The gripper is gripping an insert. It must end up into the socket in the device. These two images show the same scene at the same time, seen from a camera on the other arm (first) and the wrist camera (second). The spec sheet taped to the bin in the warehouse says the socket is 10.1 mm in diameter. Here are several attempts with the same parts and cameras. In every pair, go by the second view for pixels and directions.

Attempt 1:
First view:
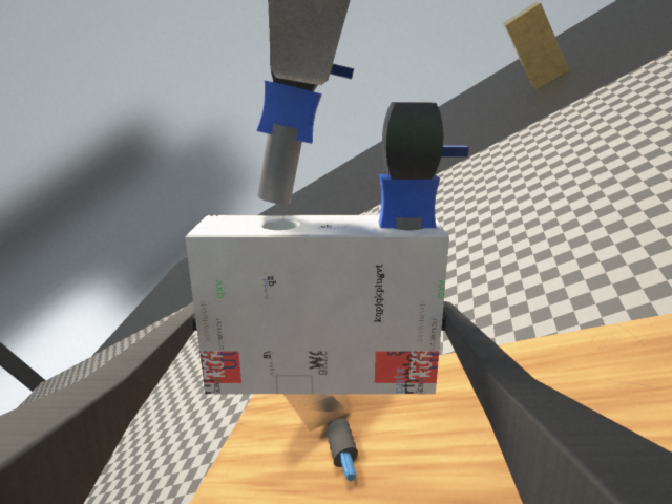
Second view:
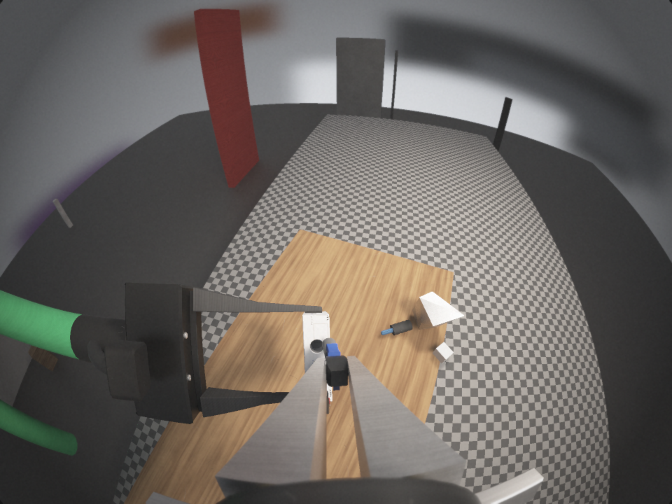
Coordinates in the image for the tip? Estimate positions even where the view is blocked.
[328, 343]
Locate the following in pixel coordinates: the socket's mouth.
[316, 346]
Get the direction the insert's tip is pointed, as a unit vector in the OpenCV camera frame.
[-0.13, -0.04, 0.99]

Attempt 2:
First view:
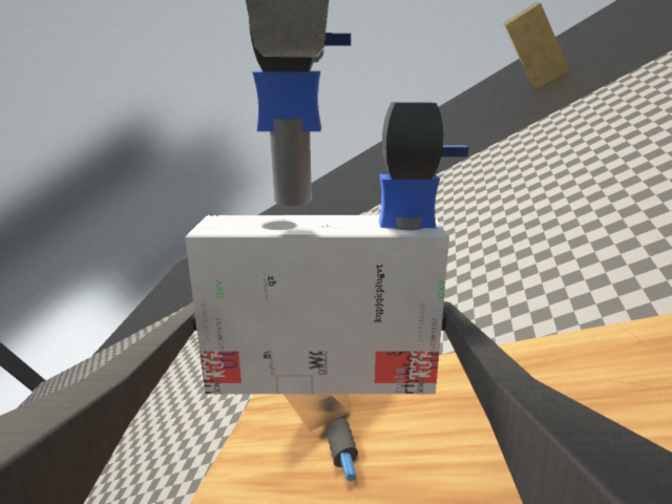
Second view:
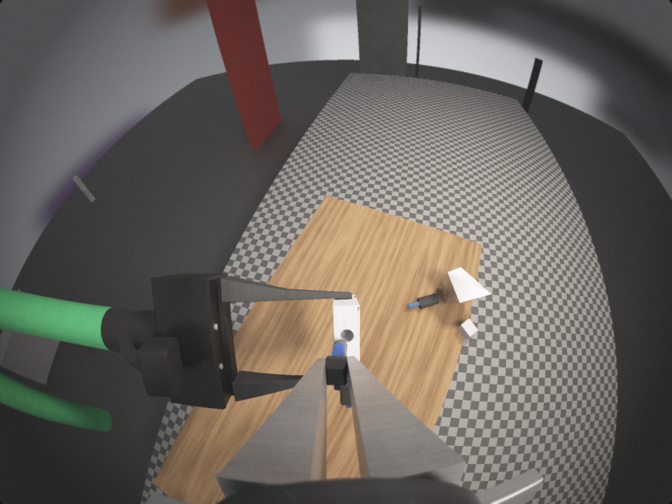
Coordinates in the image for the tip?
[340, 345]
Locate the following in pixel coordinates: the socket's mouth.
[346, 336]
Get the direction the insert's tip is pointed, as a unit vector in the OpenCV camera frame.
[0.07, 0.00, 1.00]

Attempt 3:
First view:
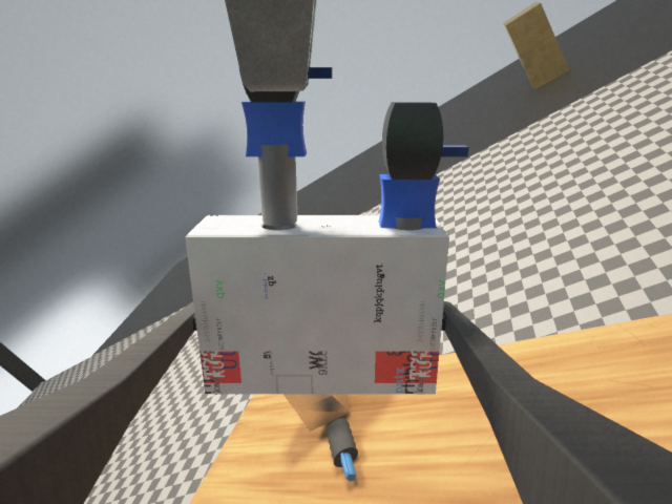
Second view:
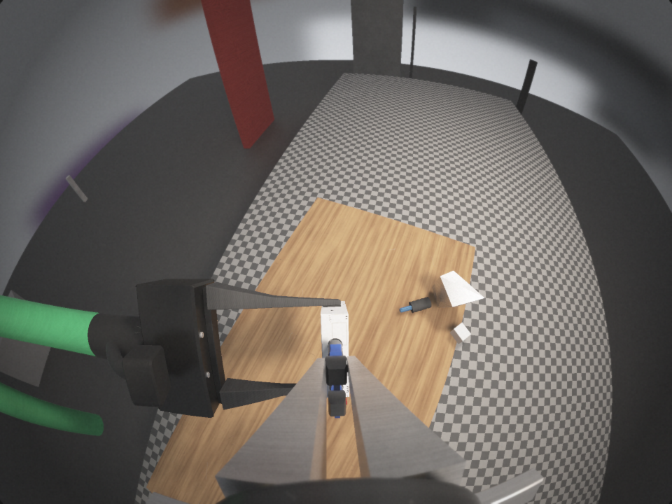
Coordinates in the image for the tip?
[335, 345]
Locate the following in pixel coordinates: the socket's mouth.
[335, 345]
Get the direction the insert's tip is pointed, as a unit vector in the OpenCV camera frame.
[-0.02, 0.01, 1.00]
